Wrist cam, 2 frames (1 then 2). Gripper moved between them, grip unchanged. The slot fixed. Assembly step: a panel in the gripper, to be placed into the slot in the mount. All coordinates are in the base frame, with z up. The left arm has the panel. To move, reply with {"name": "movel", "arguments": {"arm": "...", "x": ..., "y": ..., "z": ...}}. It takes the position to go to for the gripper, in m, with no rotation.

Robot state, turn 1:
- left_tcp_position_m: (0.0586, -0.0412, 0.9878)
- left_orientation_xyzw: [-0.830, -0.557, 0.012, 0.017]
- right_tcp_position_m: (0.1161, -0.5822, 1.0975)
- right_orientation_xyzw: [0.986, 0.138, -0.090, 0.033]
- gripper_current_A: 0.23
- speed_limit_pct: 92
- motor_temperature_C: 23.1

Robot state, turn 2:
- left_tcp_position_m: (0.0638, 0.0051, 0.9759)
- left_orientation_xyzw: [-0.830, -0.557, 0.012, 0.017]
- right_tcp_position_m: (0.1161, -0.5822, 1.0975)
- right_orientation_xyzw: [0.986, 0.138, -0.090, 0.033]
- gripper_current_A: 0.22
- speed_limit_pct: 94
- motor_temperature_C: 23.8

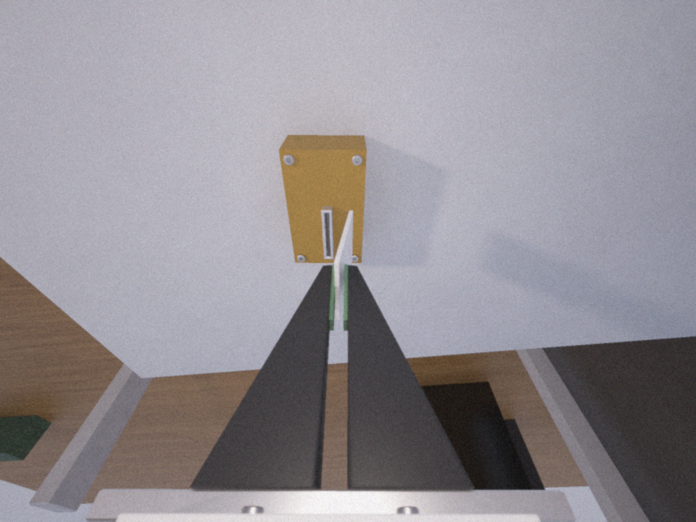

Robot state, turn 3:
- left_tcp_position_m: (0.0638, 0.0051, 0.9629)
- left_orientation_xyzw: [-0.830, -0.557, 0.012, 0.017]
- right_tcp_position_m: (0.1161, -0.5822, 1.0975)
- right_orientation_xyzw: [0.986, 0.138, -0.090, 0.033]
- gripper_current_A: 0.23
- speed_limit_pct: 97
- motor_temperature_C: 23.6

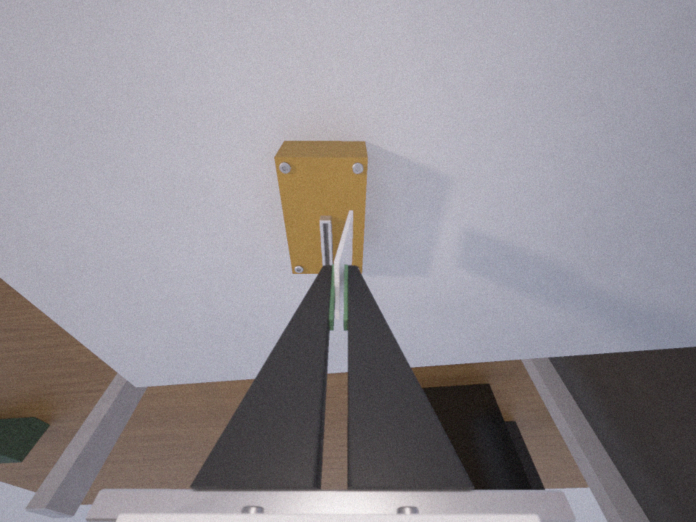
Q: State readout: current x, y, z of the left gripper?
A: (0.0638, 0.0051, 0.9629)
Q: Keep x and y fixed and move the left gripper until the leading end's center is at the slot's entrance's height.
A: {"name": "movel", "arguments": {"arm": "left", "x": 0.0638, "y": 0.0051, "z": 0.9551}}
